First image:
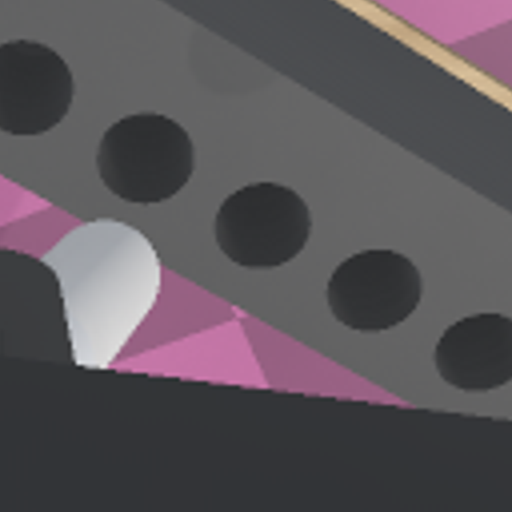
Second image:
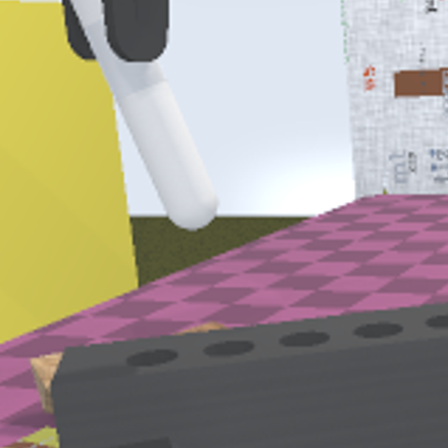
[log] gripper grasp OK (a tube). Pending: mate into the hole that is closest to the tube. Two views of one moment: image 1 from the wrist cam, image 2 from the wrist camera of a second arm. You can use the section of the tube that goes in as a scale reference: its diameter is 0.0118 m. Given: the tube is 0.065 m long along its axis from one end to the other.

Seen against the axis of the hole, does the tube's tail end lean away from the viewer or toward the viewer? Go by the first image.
toward
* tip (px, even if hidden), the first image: (117, 261)
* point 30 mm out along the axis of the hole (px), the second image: (215, 221)
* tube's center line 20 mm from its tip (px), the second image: (164, 142)
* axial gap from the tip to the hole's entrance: 29 mm
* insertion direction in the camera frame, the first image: [0.08, -0.56, 0.83]
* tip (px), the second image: (201, 226)
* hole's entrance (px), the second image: (229, 348)
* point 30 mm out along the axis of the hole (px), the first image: (145, 271)
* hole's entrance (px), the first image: (145, 159)
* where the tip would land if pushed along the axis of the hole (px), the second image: (216, 351)
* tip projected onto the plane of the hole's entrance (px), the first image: (120, 153)
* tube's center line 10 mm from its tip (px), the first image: (93, 288)

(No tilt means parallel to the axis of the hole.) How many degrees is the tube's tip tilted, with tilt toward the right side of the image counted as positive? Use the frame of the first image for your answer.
13°
